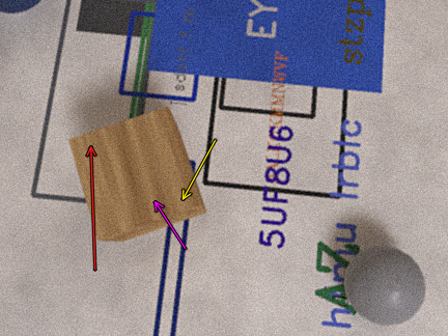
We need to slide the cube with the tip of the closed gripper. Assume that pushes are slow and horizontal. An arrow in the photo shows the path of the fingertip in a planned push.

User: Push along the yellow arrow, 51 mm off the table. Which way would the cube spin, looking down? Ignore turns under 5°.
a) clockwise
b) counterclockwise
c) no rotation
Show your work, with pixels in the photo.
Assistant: The push goes from [215, 140] to [183, 199].
In the photo, it goes mostly down.
The center of mass is at [143, 179]. Projected to the push's height, it's at [137, 174].
The push's line passes right of the center of mass.
Pushing down, right of the center of mass, turns it clockwise.
Answer: a
